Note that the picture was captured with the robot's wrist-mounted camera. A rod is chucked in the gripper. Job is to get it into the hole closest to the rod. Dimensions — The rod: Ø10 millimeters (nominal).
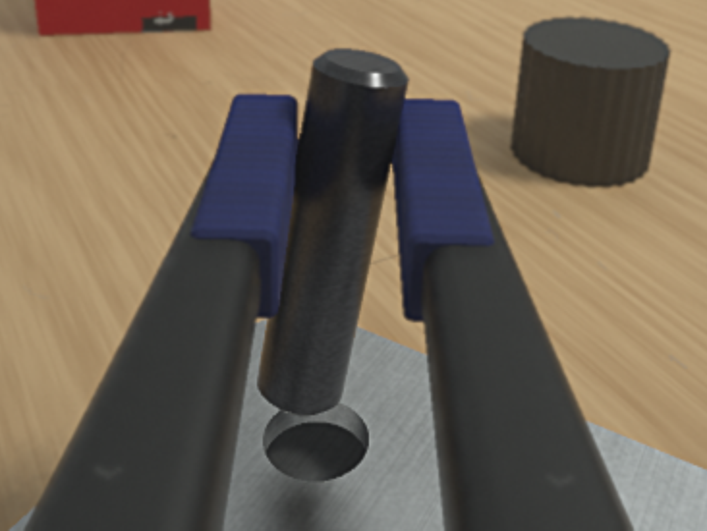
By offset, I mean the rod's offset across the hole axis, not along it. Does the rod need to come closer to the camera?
No.

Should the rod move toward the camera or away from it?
away

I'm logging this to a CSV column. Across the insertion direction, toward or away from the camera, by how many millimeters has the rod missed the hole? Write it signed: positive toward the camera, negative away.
1.4

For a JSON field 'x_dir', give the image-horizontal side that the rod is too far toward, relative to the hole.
left

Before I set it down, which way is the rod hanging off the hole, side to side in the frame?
Left

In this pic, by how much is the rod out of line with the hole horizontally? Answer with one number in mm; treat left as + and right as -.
+2.1 mm

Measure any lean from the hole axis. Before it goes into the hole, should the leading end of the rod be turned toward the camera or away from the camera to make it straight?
away

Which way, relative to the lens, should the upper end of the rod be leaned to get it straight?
Toward the lens

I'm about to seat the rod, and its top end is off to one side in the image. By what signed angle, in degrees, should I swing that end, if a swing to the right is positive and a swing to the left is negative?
-9°
